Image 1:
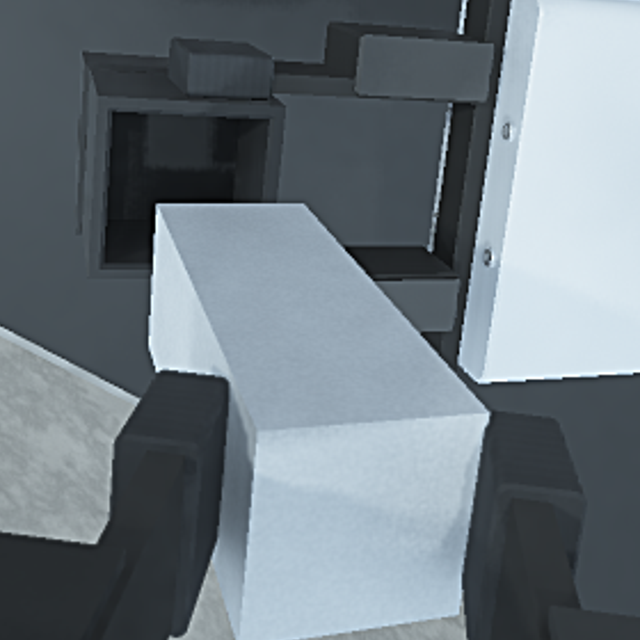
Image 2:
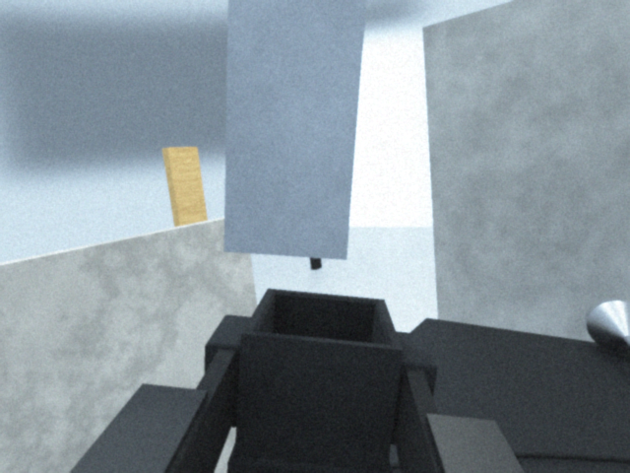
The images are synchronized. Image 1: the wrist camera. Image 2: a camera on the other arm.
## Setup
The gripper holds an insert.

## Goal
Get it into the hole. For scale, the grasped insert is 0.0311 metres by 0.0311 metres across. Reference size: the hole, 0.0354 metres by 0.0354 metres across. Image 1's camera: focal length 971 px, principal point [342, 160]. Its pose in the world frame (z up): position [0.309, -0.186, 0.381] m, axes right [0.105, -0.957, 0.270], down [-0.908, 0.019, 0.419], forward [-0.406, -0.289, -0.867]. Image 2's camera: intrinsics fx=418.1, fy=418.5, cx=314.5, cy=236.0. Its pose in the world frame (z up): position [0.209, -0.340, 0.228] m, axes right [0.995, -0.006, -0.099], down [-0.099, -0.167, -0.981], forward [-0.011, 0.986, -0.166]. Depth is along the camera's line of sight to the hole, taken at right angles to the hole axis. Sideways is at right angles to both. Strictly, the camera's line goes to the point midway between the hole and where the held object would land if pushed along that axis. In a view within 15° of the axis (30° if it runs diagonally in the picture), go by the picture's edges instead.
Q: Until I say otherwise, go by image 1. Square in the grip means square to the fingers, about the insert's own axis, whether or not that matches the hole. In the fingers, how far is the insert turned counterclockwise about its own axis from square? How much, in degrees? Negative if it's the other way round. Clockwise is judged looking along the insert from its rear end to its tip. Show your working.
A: Across its tip, its midline runs from [152, 275] to [297, 272]
Square in the fingers, that would run from [152, 275] to [297, 272]
So it's rolled about 0°
Final answer: 0

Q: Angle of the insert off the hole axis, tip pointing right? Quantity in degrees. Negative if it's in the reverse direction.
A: -1

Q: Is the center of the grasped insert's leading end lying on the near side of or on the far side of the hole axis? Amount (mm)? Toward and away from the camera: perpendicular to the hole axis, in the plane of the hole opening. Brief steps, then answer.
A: Image 1: tip at [226, 273], hole at [187, 192]
Image 2: tip at [291, 243], hole at [323, 313]
Let g be the gap along the axis, d the offset away from image 1's camera, and s the offset to the right in image 1
s ≈ -0.2 mm
In image 1 it looks 19.1 mm out along the axis: 0.31 g + 0.95 d = 19.1
In image 2 it looks 19.1 mm out along the axis: 0.94 g - 0.16 d - 0.3 s = 19.1
Solving: g = 22.4 mm, d = 12.8 mm
Final answer: 12.8 mm to the far side

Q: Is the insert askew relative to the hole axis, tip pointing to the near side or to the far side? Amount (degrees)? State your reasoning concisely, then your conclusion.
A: If it were straight, the insert would be seen about 23° from end-on
It's seen about 25° from end-on
Its rear end leans 25 - 23 = 2° to the far side, so its tip points to the near side
Final answer: 2° to the near side
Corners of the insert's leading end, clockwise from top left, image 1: [156, 203], [303, 203], [290, 338], [148, 344]
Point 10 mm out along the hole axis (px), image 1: [193, 204]
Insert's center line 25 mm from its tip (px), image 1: [253, 323]
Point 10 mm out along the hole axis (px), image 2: [326, 282]
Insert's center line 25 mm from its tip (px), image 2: [295, 154]
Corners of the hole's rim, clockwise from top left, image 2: [275, 291], [375, 301], [388, 343], [256, 330]
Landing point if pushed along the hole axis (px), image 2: [285, 317]
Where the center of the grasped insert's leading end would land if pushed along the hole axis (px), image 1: [209, 239]
